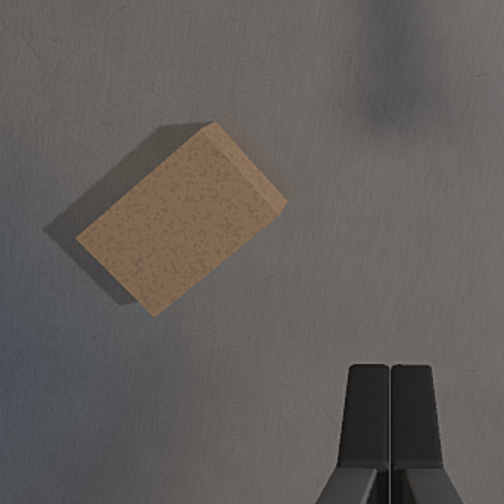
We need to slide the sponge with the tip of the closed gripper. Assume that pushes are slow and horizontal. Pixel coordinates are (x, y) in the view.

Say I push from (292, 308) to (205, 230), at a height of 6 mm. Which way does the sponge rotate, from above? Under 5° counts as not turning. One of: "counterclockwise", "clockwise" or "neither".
neither
